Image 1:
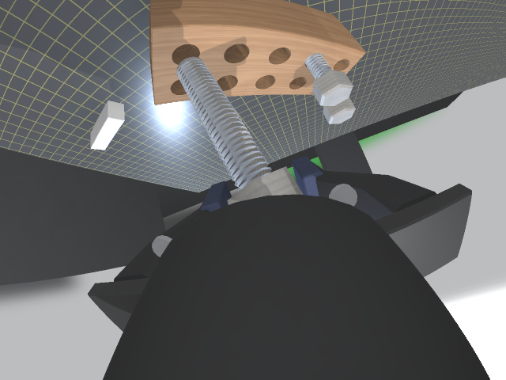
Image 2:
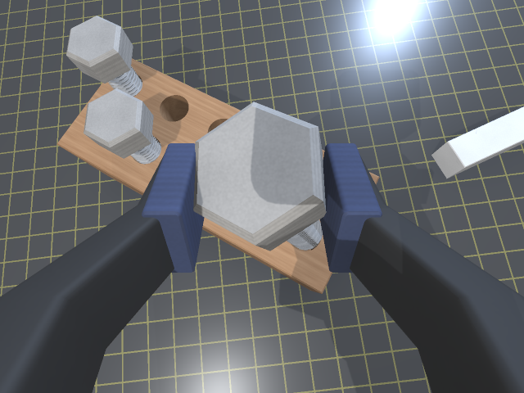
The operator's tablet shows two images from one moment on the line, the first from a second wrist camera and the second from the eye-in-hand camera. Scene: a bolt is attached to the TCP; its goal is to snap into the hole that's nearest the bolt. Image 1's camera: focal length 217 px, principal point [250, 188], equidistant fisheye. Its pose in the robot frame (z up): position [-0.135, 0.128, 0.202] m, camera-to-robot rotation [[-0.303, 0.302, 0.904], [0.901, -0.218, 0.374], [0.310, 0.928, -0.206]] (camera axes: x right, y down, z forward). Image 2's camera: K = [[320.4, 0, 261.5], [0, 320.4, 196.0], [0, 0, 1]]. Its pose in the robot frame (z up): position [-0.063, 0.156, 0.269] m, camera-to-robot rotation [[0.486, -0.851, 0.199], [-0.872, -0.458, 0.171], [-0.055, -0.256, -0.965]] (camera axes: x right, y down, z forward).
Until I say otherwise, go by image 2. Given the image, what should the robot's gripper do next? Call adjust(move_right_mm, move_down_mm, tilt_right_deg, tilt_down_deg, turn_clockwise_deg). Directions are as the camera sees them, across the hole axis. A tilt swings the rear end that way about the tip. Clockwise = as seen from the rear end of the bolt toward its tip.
adjust(0.9, -1.5, 11, 0, 0)
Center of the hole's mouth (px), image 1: [185, 55]
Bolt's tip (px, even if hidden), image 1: [189, 67]
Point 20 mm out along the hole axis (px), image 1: [190, 72]
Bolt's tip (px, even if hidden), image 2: [305, 232]
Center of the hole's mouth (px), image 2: [304, 234]
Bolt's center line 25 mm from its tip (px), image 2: [299, 225]
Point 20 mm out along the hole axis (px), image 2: [307, 228]
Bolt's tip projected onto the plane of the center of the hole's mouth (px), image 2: [303, 236]
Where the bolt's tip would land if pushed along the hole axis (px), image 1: [186, 53]
